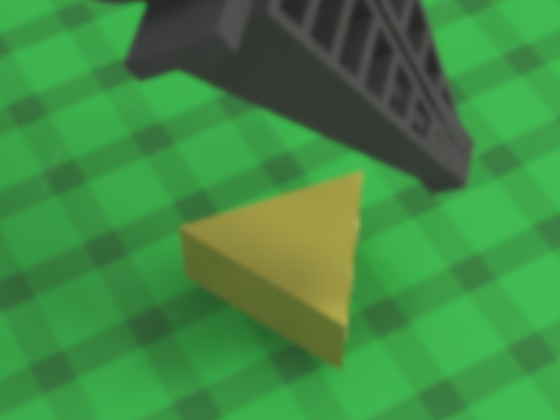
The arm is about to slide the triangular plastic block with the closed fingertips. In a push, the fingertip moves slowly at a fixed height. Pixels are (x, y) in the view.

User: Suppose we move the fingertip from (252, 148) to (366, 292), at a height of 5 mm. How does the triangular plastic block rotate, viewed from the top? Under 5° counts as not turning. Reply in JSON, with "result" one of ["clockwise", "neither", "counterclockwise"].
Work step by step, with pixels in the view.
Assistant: In the view, it goes mostly down.
The center of mass is at (295, 264). Projected to the push's height, it's at (295, 280).
The push's line passes right of the center of mass.
Pushing down, right of the center of mass, turns it clockwise.
Answer: {"result": "clockwise"}
